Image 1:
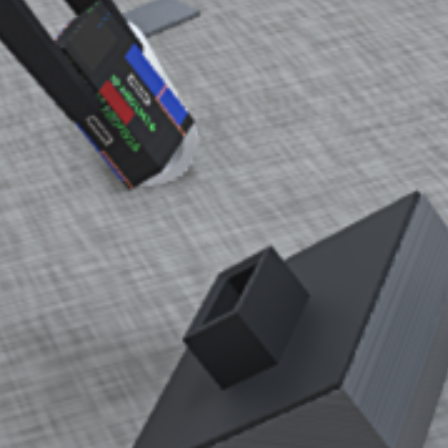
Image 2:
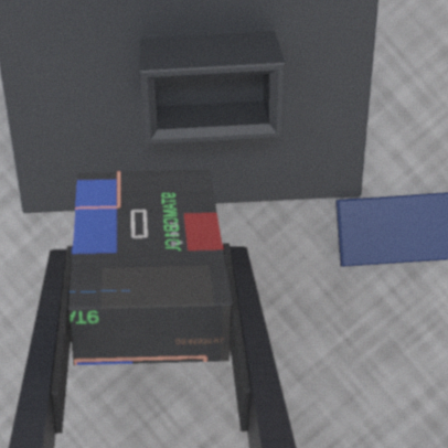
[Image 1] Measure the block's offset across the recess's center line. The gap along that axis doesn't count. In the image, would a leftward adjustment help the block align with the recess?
Yes

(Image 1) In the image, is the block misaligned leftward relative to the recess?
No

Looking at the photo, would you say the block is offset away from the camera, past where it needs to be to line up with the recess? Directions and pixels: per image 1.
Yes
